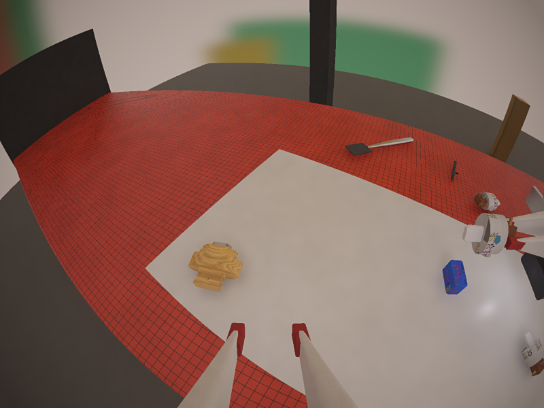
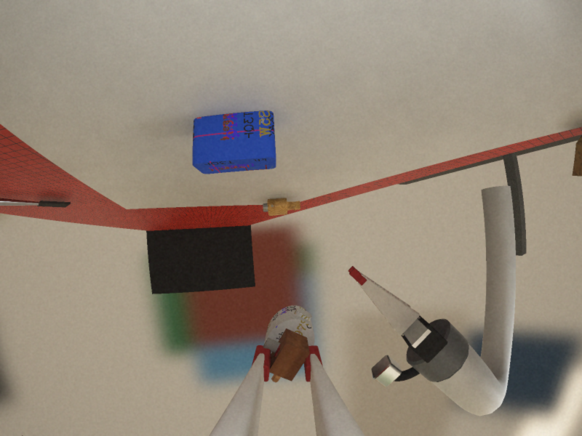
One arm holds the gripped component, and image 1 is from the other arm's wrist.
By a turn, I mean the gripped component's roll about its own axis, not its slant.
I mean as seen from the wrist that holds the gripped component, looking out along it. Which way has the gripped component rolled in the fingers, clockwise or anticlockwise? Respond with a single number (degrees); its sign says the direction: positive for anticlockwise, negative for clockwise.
-26.8

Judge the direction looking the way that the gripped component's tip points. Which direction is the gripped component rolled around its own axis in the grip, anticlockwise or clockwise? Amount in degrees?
clockwise, 26.8°

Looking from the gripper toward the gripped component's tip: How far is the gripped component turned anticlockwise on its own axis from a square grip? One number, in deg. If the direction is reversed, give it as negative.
-26.8

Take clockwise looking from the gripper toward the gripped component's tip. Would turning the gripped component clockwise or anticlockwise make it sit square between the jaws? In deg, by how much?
anticlockwise, 26.8°
